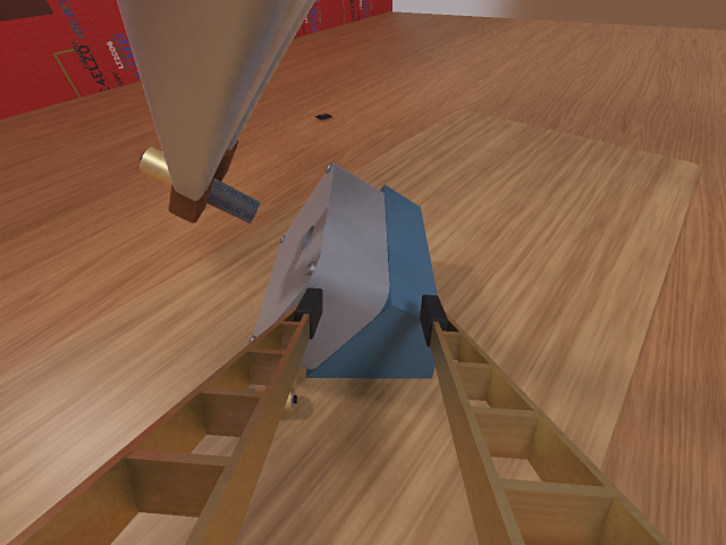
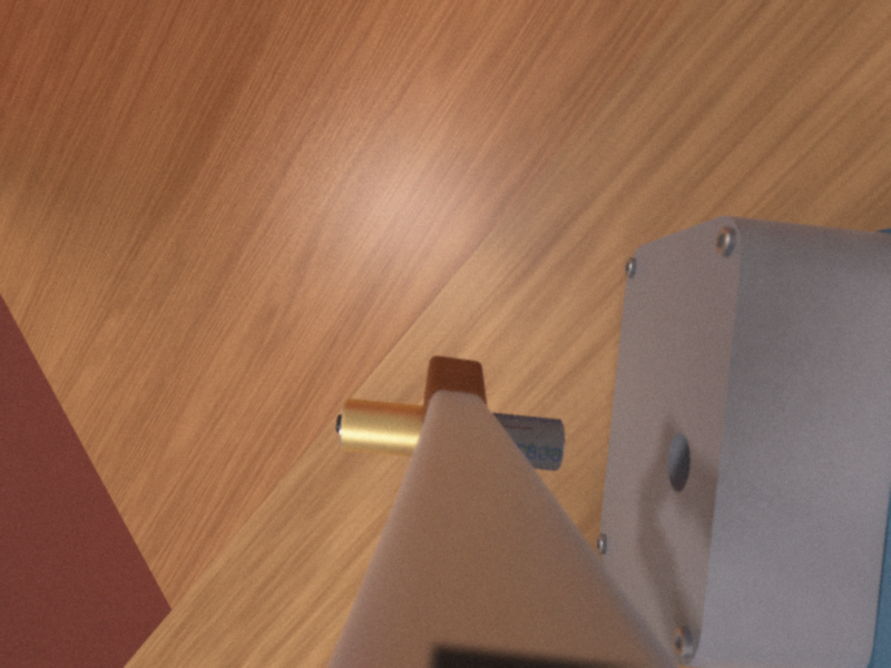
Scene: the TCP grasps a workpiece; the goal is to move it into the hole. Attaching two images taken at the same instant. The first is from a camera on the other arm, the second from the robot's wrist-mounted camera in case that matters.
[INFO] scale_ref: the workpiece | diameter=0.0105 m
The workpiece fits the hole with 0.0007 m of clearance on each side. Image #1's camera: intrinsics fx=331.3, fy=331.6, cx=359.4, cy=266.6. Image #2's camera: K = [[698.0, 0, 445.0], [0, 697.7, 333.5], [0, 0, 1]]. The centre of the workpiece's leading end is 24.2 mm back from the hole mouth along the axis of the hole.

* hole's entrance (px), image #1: (307,237)
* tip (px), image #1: (255,213)
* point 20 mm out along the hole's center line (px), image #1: (265,216)
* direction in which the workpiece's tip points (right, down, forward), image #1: [0.83, 0.41, 0.38]
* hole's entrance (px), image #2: (678,462)
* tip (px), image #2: (559,445)
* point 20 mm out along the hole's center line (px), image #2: (581,452)
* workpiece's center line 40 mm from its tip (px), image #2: (363,425)
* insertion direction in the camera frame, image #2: [0.99, 0.10, 0.04]
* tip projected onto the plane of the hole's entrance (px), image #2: (676,456)
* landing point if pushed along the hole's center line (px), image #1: (306,238)
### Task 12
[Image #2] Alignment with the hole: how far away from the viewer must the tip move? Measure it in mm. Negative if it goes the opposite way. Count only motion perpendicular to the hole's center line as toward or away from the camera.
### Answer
-1
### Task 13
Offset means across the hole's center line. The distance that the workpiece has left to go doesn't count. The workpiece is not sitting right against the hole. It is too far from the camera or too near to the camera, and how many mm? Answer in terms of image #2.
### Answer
Too far from the camera, by 1 mm.
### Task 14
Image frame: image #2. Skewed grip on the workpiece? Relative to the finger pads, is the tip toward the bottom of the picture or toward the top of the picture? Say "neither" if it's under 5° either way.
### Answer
neither
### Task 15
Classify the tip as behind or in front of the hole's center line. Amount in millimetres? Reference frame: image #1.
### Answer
behind, 2 mm
